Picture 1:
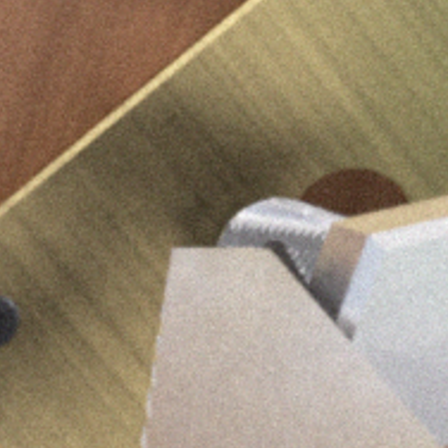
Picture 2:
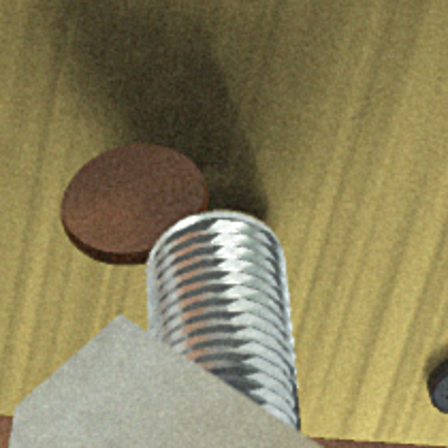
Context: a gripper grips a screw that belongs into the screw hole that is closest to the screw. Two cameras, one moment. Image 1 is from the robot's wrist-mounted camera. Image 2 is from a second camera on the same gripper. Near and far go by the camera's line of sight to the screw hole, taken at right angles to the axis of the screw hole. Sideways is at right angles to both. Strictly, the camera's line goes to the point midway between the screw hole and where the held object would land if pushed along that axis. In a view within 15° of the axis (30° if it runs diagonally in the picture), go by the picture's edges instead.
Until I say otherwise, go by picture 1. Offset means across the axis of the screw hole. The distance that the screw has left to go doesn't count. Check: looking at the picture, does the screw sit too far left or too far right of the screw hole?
Too far left

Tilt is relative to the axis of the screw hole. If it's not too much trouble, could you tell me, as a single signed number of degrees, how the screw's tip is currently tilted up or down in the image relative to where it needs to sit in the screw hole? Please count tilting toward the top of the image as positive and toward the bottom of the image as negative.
-5°

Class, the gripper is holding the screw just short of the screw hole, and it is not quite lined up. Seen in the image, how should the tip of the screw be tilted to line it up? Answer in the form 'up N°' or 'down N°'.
up 5°

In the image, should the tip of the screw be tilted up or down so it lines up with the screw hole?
up

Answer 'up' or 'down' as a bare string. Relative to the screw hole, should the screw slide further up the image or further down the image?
up

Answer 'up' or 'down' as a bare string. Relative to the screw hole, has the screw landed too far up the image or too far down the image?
down

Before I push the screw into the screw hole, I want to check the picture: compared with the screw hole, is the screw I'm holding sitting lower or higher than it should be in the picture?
lower
